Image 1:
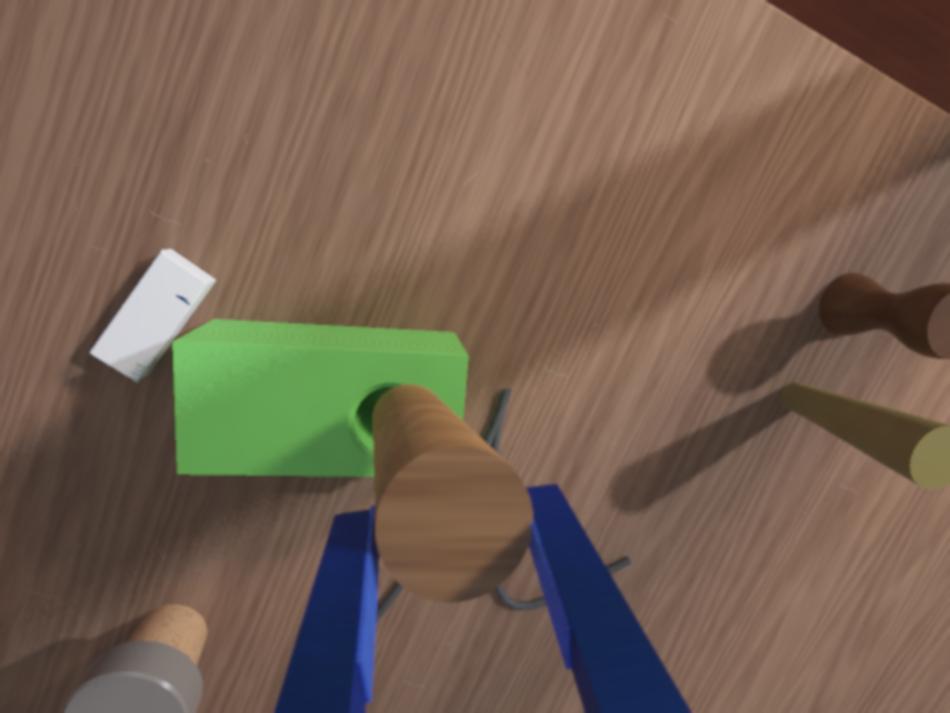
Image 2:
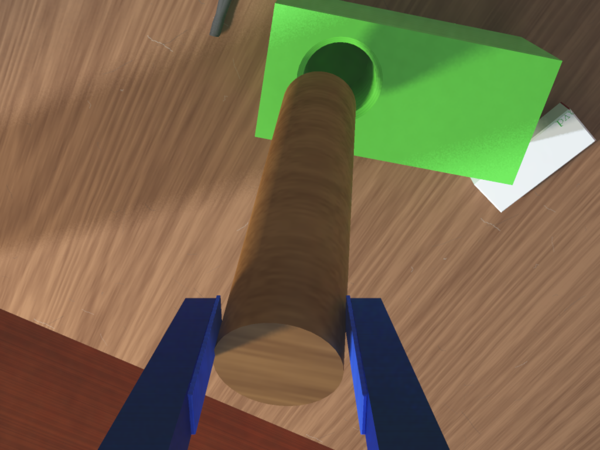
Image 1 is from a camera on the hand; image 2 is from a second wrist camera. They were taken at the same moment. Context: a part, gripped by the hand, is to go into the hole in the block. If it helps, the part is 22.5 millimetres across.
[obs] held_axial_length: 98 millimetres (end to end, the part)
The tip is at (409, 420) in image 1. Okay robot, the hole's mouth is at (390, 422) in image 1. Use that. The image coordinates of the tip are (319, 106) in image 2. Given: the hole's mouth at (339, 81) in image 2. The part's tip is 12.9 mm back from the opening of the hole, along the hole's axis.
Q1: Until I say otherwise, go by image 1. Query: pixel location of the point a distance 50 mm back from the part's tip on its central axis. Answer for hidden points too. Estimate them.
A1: (424, 453)
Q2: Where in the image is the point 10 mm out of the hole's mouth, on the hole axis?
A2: (390, 433)
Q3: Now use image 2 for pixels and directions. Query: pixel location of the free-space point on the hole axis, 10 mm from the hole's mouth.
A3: (340, 89)
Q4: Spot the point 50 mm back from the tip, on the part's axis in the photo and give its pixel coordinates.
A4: (303, 202)
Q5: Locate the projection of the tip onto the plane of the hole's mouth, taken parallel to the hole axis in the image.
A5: (319, 95)
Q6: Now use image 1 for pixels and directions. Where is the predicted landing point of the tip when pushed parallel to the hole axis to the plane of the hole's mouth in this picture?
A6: (407, 407)
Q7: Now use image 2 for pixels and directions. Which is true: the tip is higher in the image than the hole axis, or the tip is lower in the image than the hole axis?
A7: Lower
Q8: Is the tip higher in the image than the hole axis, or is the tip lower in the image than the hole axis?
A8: Lower
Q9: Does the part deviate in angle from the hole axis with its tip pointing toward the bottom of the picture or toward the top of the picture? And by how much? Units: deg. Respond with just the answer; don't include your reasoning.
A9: Up, 10.3°
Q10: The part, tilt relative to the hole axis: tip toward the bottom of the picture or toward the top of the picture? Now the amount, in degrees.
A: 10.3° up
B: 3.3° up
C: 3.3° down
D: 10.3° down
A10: A
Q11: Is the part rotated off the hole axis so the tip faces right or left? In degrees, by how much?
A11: Right, 3.2°
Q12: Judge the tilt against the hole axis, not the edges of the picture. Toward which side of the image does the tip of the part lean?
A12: Right
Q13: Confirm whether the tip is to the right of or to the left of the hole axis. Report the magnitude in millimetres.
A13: Left, 6 mm
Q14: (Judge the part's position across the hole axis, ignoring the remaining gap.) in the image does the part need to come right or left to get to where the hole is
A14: right
